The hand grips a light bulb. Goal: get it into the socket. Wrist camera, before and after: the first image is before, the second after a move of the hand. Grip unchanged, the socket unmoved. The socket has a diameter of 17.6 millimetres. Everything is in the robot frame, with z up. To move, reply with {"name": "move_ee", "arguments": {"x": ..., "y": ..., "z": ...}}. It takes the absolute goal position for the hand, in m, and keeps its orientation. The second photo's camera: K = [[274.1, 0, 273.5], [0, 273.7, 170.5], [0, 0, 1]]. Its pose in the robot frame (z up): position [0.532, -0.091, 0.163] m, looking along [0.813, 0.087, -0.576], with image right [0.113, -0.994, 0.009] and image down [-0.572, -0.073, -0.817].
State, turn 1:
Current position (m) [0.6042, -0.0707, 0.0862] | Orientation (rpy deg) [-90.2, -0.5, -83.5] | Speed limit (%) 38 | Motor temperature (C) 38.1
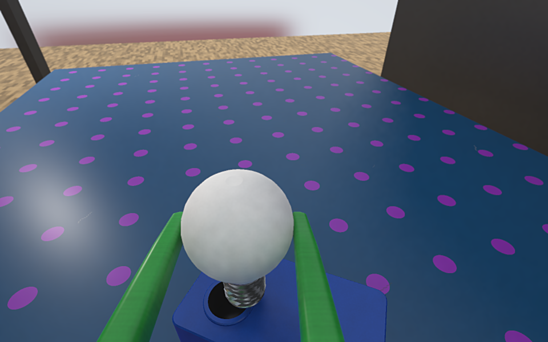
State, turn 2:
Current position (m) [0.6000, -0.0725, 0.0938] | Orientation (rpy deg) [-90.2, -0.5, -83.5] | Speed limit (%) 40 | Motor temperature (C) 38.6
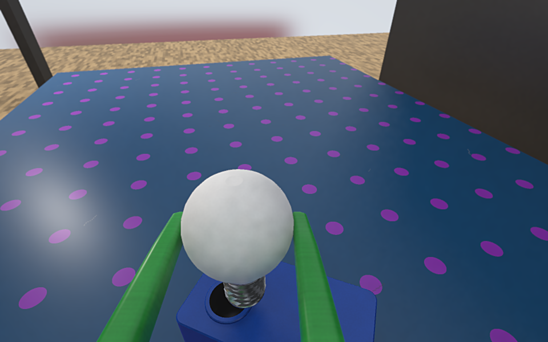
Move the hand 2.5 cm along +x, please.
{"name": "move_ee", "arguments": {"x": 0.6250, "y": -0.0725, "z": 0.0938}}

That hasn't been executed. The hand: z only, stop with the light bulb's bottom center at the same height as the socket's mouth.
{"name": "move_ee", "arguments": {"x": 0.6000, "y": -0.0725, "z": 0.0820}}

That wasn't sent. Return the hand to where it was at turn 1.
{"name": "move_ee", "arguments": {"x": 0.6042, "y": -0.0707, "z": 0.0862}}
